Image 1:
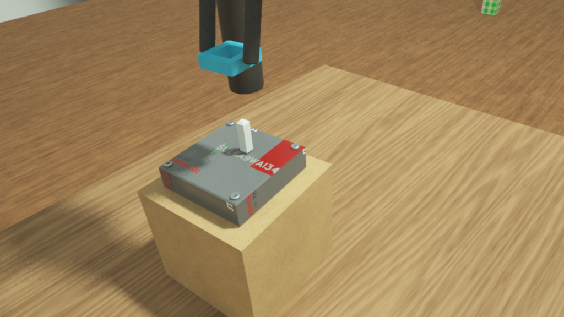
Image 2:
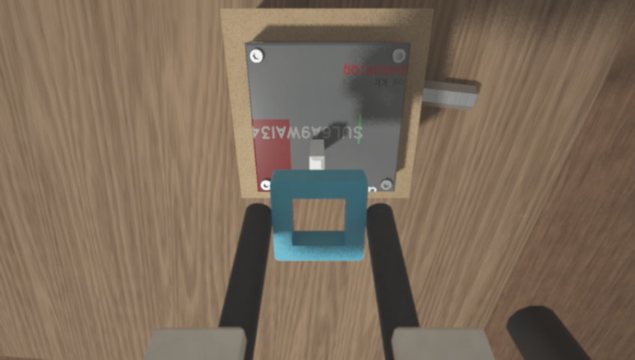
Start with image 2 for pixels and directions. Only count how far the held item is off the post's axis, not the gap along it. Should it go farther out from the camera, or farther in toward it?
Farther out from the camera, 2 mm.
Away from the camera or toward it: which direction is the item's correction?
Away from the camera.
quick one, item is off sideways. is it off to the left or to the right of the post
to the right
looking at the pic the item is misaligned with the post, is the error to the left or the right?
to the right
